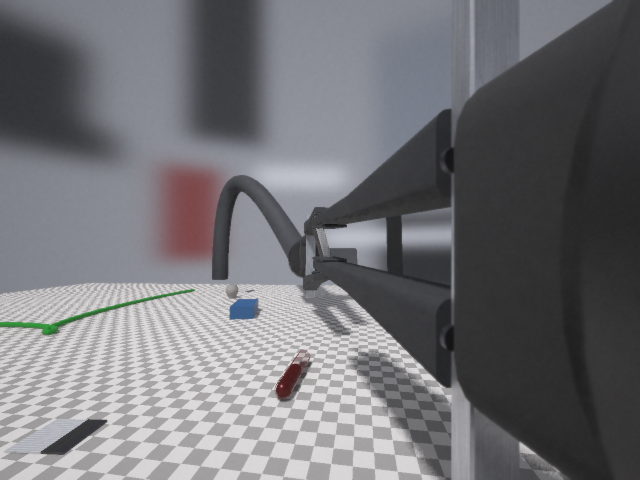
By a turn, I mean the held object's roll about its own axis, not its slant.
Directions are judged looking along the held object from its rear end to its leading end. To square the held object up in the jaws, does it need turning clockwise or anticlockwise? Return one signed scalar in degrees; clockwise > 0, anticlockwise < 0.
15.7

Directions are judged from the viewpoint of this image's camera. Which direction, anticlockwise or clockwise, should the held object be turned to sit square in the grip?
Clockwise

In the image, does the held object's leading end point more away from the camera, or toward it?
Away
